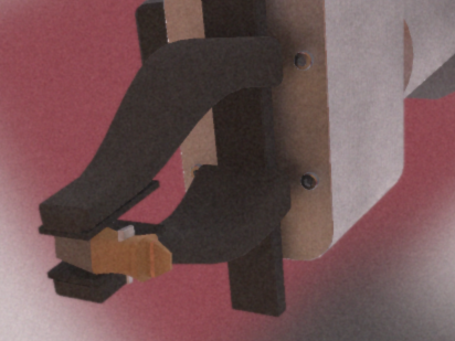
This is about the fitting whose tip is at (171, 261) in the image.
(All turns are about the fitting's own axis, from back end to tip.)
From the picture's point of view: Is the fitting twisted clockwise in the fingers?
Yes

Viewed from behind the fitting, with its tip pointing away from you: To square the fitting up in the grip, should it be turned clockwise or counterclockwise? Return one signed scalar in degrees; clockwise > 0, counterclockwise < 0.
10

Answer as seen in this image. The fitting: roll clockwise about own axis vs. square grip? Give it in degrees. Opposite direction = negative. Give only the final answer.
10
